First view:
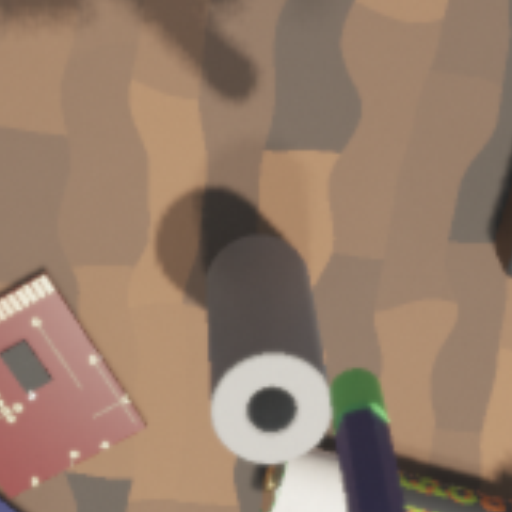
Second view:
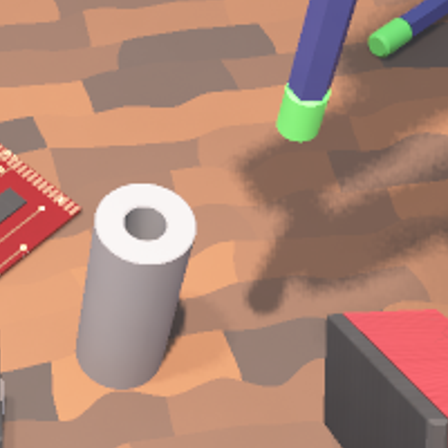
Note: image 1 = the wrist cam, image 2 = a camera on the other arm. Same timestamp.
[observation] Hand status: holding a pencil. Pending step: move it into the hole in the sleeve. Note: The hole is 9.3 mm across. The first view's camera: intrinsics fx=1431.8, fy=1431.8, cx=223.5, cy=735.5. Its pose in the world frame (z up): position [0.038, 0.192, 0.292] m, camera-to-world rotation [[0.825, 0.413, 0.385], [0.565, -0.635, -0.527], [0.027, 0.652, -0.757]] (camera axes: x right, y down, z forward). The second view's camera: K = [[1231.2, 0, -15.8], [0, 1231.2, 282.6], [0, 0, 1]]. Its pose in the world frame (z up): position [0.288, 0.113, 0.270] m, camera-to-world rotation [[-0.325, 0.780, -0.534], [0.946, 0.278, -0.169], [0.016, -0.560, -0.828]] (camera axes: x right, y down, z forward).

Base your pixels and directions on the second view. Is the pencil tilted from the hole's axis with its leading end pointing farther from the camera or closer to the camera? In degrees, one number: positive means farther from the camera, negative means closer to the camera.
1

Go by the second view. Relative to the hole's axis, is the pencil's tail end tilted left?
yes
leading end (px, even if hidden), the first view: x=354, y=388
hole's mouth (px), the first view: x=271, y=411
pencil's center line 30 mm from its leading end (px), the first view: x=373, y=498
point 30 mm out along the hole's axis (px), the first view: x=280, y=497
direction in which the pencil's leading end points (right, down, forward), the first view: [-0.02, -0.68, 0.73]
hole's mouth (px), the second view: x=145, y=222
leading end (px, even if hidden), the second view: x=296, y=128
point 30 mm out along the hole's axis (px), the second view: x=164, y=131
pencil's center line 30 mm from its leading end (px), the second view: x=329, y=14
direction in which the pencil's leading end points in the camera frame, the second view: [0.02, 0.56, 0.83]
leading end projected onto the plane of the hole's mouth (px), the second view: x=259, y=238
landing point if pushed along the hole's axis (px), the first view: x=334, y=292

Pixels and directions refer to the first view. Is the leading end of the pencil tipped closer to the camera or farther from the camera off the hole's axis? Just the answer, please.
closer

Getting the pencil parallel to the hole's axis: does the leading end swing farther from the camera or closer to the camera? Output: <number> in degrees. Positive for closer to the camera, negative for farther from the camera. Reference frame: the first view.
-2
